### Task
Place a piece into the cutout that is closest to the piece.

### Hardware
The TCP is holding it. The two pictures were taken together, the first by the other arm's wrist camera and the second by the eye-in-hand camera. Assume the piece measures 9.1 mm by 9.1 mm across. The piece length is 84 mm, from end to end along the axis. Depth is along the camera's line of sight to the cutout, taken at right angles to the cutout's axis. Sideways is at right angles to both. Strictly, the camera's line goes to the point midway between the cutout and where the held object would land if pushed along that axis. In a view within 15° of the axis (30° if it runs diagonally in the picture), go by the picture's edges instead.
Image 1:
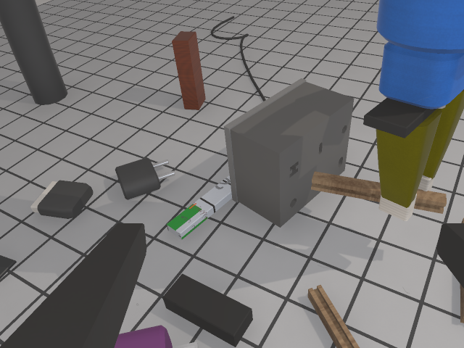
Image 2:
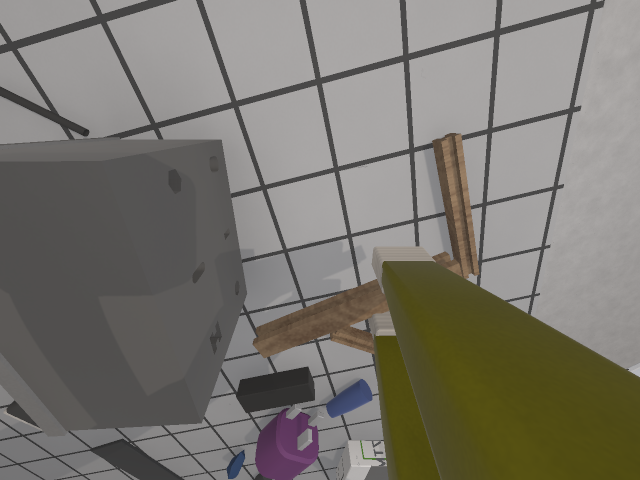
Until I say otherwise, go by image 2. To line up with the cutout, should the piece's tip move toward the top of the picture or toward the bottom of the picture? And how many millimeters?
2.7 mm up

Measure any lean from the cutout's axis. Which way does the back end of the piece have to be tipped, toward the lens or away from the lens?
Away from the lens

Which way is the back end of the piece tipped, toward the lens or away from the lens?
Toward the lens

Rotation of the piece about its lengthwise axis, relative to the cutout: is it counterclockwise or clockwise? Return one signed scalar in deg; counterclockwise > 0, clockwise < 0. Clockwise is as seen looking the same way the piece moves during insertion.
-1

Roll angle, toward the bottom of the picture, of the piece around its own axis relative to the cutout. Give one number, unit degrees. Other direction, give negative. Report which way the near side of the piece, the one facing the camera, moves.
-1

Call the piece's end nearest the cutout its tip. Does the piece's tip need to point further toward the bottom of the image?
No

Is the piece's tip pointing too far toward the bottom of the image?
Yes
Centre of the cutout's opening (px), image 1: (294, 169)
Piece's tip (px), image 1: (312, 180)
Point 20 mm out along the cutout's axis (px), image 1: (316, 181)
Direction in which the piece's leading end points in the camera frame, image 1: [-0.94, -0.18, 0.29]
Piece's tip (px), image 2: (260, 342)
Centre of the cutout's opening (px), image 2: (216, 337)
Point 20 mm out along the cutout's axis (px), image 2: (264, 335)
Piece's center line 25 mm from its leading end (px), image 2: (313, 321)
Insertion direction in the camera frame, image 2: [-1.00, 0.02, -0.04]
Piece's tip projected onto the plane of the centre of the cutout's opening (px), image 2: (216, 344)
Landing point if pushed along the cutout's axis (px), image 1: (291, 169)
